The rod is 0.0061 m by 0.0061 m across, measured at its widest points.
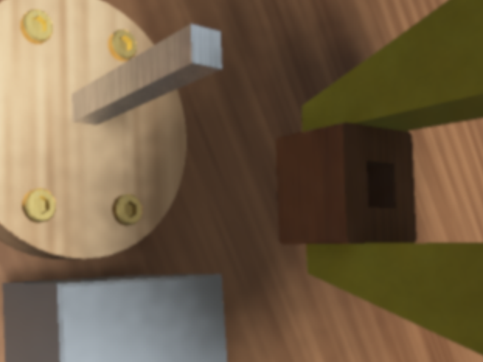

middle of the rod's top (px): (206, 46)
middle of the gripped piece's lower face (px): (311, 192)
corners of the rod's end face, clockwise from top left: (190, 24), (220, 31), (221, 68), (192, 62)
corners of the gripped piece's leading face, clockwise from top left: (274, 136), (342, 144), (346, 243), (277, 244)
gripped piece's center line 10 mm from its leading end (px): (371, 186)
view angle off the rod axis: 48°
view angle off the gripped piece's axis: 54°
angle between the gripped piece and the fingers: 0°
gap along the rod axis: 3 mm
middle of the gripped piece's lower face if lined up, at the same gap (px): (218, 40)
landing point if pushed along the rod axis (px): (298, 194)
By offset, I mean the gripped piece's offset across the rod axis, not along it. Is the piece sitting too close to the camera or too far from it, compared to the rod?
Too far
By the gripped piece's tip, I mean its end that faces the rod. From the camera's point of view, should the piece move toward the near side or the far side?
Toward the near side.
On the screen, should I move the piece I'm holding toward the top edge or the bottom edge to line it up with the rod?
top
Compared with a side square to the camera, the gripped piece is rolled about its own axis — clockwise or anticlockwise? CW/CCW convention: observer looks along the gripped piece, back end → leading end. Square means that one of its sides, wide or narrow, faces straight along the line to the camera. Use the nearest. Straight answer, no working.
clockwise
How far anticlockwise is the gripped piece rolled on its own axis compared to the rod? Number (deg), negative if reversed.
+1
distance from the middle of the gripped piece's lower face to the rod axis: 29 mm
